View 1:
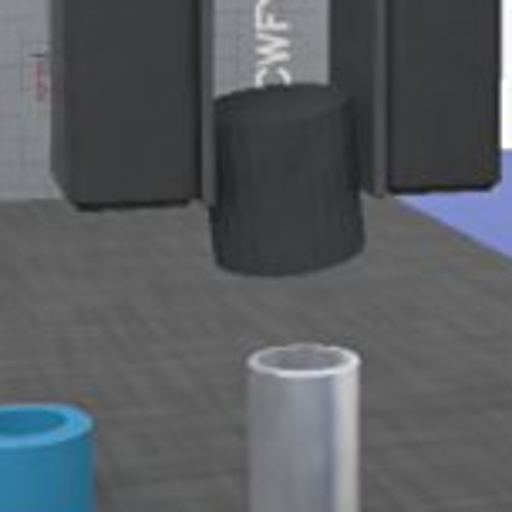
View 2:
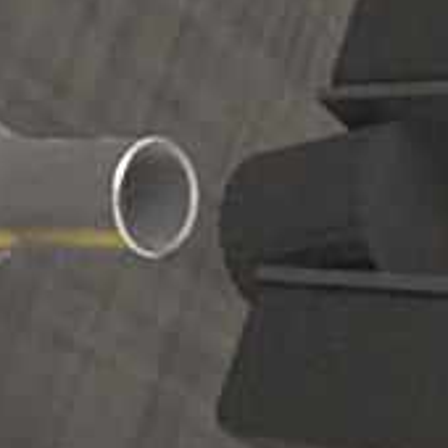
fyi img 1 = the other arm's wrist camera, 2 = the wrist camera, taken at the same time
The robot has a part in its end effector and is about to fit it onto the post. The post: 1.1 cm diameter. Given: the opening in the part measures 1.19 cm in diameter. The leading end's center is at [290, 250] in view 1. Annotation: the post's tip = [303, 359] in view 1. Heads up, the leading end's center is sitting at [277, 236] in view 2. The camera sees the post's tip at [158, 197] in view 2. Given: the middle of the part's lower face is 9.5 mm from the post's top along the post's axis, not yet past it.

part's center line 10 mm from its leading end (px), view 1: [279, 156]
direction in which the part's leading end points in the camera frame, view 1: [0.09, 0.97, 0.23]
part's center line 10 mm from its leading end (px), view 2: [364, 220]
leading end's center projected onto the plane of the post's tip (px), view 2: [200, 232]
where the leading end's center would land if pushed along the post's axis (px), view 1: [290, 342]

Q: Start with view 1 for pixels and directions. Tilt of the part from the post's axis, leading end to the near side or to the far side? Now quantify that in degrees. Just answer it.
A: 8 deg to the far side

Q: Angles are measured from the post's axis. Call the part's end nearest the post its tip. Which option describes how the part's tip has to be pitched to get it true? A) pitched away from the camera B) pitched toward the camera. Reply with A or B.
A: B

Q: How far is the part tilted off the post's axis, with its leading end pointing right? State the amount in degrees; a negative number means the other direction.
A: 6

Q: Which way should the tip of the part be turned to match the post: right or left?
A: Left

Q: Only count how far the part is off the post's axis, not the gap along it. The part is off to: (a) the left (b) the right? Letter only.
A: a

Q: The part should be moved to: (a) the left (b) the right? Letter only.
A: b

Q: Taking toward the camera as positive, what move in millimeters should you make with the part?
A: 6.6 mm

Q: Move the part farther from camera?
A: No
